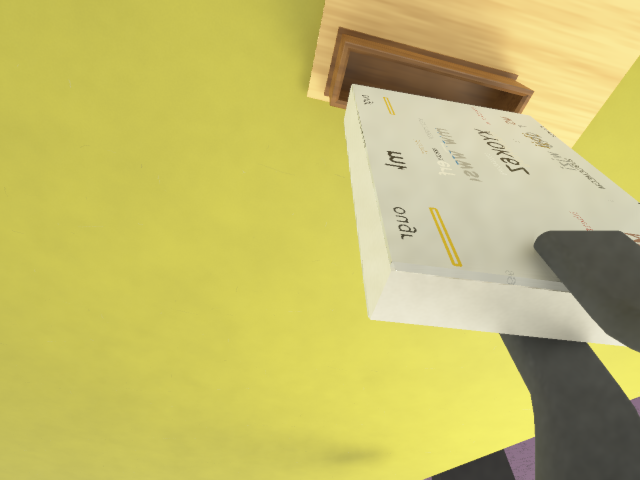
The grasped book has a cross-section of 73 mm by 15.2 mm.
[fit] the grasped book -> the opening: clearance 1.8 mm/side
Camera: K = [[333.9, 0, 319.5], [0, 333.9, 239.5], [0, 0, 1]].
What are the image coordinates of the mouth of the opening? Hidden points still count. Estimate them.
(431, 98)
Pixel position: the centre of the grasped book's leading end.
(435, 118)
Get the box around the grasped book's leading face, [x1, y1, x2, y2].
[345, 85, 525, 146]
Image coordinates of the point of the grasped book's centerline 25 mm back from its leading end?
(453, 145)
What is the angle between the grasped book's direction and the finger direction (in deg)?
4.0
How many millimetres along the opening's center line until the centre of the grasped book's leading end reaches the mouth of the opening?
11.1 mm
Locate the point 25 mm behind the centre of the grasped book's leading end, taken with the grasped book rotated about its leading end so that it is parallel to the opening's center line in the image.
(454, 142)
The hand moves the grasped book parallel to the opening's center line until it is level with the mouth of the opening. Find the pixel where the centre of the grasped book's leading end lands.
(428, 109)
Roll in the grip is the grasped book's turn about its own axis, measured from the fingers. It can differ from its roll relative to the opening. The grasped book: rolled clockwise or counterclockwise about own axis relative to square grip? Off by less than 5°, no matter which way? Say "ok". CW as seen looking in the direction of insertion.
Clockwise
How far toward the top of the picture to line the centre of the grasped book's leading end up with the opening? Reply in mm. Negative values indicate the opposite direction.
4.4
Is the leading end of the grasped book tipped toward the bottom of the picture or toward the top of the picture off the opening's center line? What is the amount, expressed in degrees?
2.3° up
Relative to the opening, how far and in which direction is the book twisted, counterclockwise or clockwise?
It's twisted 3.4° counterclockwise.
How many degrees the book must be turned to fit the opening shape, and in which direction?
3.4° clockwise
